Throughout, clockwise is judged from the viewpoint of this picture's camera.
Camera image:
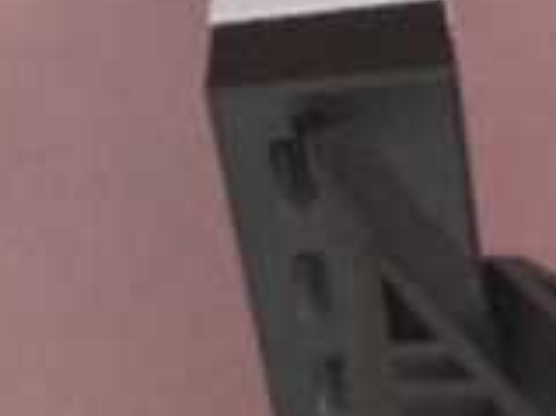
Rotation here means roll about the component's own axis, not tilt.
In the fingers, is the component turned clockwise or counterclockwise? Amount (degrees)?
Counterclockwise, 19°
